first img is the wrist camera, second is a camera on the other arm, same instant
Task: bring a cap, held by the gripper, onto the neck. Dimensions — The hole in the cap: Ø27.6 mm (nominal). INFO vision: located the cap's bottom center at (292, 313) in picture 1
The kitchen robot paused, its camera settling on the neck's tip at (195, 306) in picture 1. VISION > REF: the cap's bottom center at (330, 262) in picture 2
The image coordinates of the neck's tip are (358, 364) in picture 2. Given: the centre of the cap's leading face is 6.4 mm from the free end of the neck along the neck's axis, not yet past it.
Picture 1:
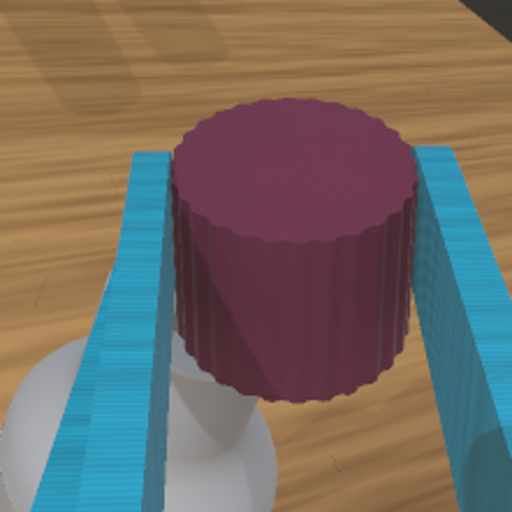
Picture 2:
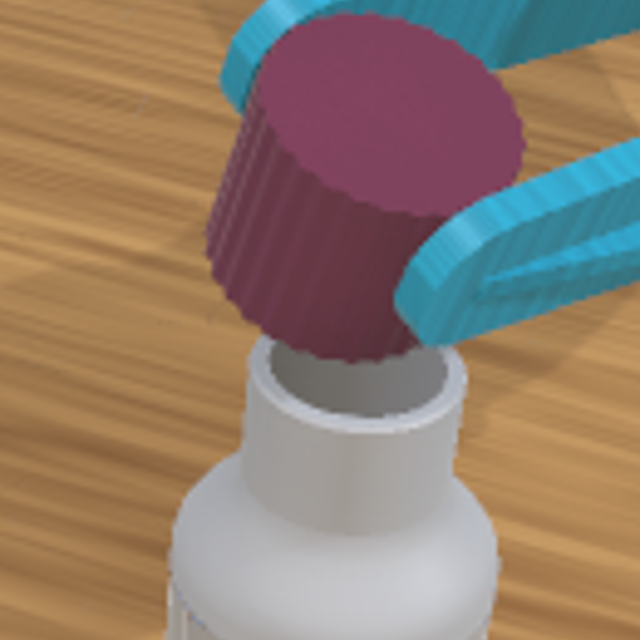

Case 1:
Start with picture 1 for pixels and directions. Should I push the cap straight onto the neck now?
Not yet. Tilt the cap's top 17° to the right and 5° further from the camera, pivoting on its bottom. Shift the cap 12.9 mm to the left and 1.0 mm further from the camera. Then slide it straight on.
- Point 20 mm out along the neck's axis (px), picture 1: (237, 194)
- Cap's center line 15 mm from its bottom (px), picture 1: (292, 225)
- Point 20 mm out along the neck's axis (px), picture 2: (376, 218)
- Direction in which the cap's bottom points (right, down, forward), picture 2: [-0.22, 0.49, 0.84]
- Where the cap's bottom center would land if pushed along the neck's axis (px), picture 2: (325, 306)
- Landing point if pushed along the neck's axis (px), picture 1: (277, 347)
